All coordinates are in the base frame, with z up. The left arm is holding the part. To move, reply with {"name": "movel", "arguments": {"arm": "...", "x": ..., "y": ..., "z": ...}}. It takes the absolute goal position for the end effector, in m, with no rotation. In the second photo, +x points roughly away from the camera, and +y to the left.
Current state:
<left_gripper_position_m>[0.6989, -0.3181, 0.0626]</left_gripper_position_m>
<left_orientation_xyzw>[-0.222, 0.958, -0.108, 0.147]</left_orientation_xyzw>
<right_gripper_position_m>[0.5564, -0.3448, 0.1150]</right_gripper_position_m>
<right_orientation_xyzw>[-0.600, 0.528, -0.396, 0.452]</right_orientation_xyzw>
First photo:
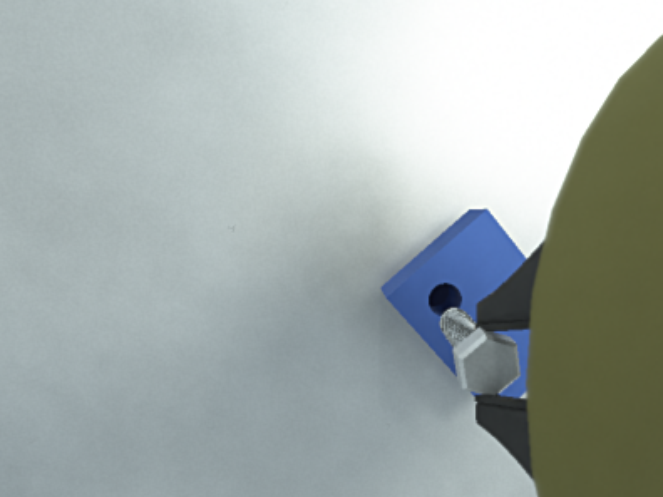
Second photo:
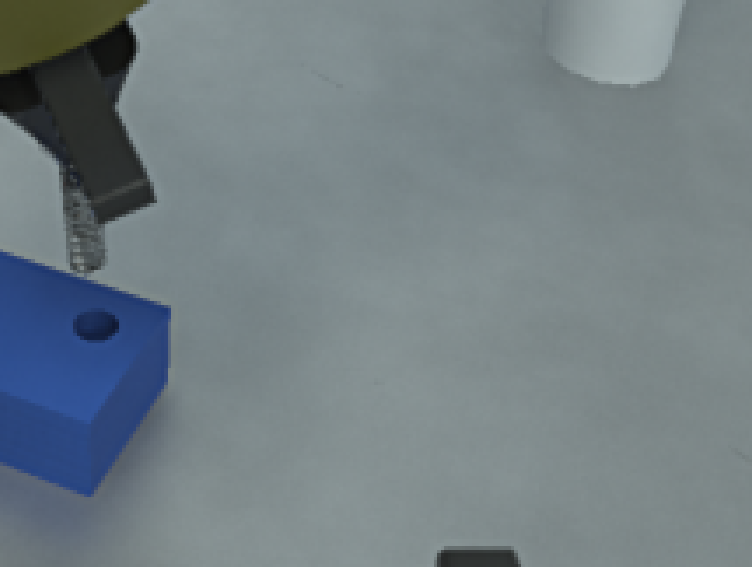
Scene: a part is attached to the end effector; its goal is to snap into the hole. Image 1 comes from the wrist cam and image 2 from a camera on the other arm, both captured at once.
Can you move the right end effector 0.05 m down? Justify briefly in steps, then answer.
Now at [0.5564, -0.3448, 0.1150]
Move by [0.0000, 0.0000, -0.0500]
x: 0.5564 + 0.0000 = 0.5564
y: -0.3448 + 0.0000 = -0.3448
z: 0.1150 - 0.0500 = 0.0650
So: {"name": "movel", "arguments": {"arm": "right", "x": 0.5564, "y": -0.3448, "z": 0.0650}}
